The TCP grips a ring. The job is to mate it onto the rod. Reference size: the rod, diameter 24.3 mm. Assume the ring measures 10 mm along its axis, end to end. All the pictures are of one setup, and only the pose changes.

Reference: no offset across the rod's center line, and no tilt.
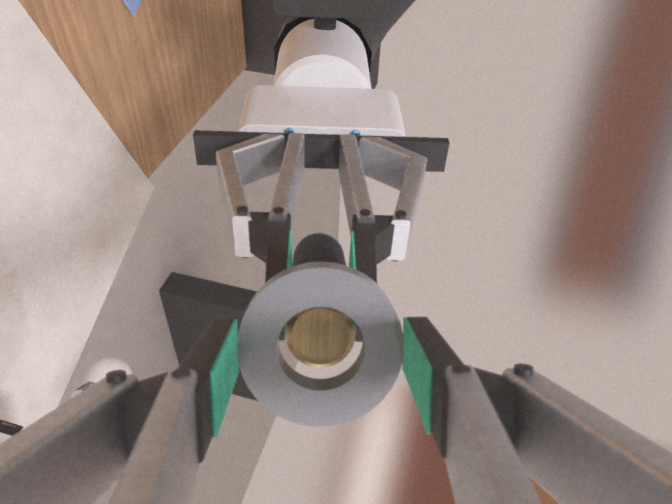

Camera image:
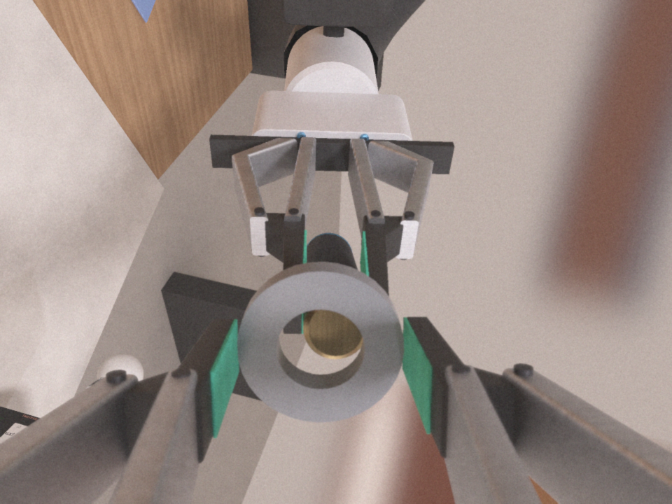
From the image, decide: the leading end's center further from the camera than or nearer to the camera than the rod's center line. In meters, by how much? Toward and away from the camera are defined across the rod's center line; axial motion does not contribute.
Nearer, 0.003 m
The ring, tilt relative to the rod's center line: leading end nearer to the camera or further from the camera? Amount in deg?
Nearer, 7°
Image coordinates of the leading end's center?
(321, 337)
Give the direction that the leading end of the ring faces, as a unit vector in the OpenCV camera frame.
[-0.01, -0.30, 0.95]
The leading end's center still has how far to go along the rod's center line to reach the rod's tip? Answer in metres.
0.016 m

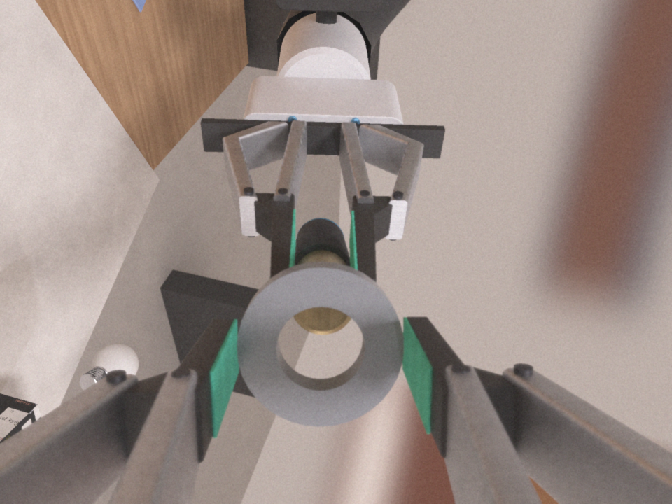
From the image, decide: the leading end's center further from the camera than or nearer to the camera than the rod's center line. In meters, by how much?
Further, 0.007 m
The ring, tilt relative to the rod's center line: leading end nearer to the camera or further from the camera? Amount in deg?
0°
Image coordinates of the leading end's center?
(320, 339)
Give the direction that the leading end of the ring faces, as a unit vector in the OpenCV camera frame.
[-0.03, -0.19, 0.98]
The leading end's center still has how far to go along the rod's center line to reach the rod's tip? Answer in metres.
0.018 m

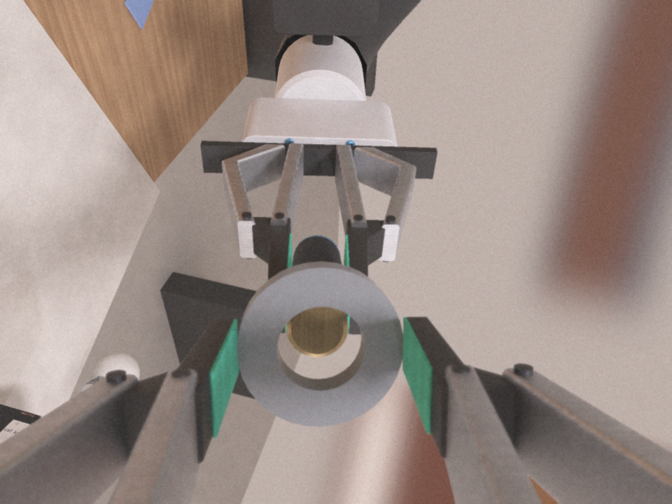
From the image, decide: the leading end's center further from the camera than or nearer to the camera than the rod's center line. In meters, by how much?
Nearer, 0.005 m
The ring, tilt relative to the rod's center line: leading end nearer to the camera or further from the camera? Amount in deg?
0°
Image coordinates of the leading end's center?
(319, 339)
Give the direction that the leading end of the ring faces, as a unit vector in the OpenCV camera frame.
[-0.09, -0.19, 0.98]
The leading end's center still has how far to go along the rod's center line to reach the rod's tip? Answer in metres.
0.026 m

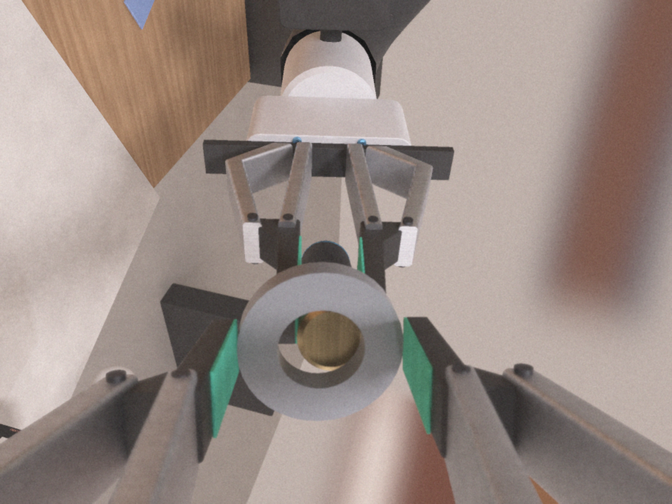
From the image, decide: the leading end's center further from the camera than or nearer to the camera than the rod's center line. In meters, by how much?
Nearer, 0.003 m
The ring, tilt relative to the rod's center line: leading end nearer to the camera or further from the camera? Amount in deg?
Nearer, 10°
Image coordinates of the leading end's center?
(319, 336)
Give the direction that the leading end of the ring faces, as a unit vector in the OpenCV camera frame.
[-0.10, -0.34, 0.94]
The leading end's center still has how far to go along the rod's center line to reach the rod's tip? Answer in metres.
0.006 m
